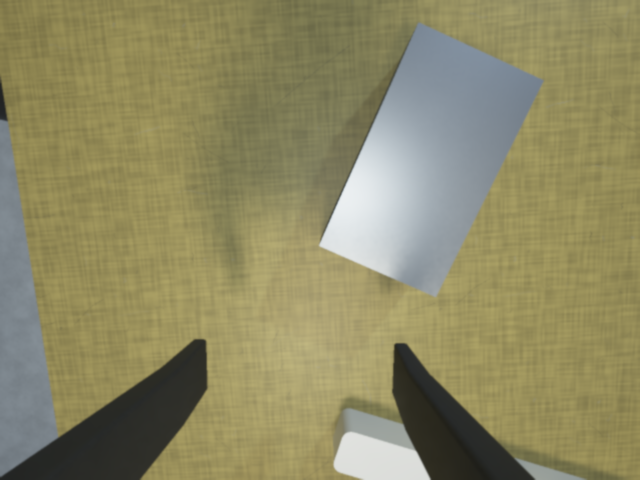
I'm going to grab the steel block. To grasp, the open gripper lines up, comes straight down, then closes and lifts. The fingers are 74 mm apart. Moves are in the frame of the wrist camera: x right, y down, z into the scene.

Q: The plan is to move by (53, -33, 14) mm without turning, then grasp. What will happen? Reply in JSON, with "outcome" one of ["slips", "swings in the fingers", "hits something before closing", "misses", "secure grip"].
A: {"outcome": "misses"}
